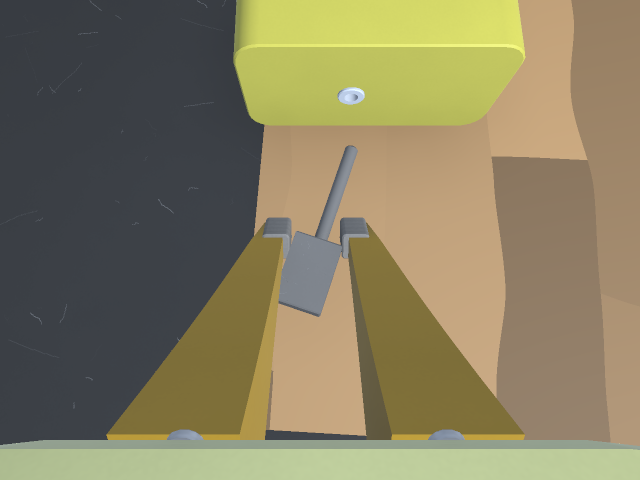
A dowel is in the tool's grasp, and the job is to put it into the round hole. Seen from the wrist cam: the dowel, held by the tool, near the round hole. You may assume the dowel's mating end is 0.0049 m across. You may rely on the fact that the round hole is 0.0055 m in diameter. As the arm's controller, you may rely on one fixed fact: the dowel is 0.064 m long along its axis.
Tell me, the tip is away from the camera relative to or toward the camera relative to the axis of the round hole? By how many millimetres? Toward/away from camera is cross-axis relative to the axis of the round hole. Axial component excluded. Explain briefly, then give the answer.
Tip at (352, 147), round hole at (351, 97)
Gap along the axis ≈ 21.3 mm
Pushed straight in, it lands at (351, 97)
Its miss has a component of 0.0 px away from the camera
Scale that way ≈ 1.41 px/mm
Offset = 0.0 / 1.41 = 0.0 mm
So: 0.0 mm
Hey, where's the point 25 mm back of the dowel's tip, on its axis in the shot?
(331, 206)
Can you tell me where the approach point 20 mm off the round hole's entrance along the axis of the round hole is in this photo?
(352, 144)
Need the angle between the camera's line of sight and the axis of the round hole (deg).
58°
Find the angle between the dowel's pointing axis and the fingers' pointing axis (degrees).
52°
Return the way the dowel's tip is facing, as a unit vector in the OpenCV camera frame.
[0.32, -0.92, 0.22]
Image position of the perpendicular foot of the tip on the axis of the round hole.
(352, 147)
